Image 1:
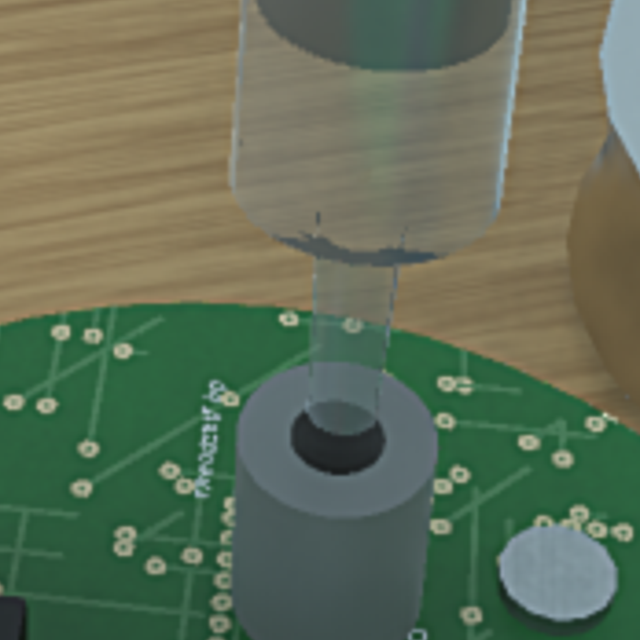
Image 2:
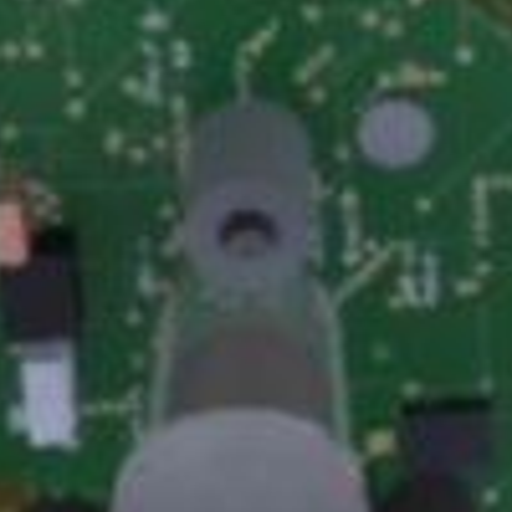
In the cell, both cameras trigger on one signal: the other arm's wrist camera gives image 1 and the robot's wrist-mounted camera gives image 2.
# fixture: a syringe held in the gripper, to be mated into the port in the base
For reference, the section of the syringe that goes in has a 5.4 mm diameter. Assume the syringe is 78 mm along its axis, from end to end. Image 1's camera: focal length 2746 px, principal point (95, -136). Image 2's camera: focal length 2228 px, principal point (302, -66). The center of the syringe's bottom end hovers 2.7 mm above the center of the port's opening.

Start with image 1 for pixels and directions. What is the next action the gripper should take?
Swing the syringe's rear end 9° nearer to the camera, pivoting on its tip. Then push it straight in.
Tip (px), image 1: (342, 412)
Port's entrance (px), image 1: (337, 437)
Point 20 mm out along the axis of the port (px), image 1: (354, 216)
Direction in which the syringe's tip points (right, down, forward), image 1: [-0.03, 0.87, 0.49]
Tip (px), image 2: (249, 251)
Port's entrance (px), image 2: (247, 235)
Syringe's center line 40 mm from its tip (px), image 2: (248, 461)
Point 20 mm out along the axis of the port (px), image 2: (246, 357)
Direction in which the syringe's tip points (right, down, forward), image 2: [-0.02, -0.28, 0.96]
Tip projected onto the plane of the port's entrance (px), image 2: (249, 236)
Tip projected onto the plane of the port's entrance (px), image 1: (339, 439)
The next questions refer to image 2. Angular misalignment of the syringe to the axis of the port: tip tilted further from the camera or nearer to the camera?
Further
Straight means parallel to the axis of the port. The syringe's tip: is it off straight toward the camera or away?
Away, by 9°.
